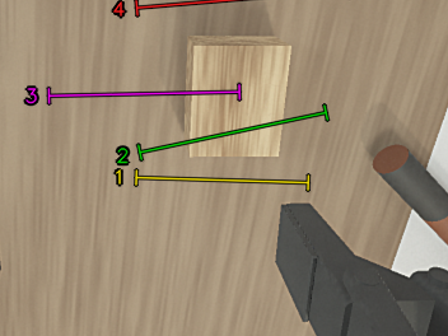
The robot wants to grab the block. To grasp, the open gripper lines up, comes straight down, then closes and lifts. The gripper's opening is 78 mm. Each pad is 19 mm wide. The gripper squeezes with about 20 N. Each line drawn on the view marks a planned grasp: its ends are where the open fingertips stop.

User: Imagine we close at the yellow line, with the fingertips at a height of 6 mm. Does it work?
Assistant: No
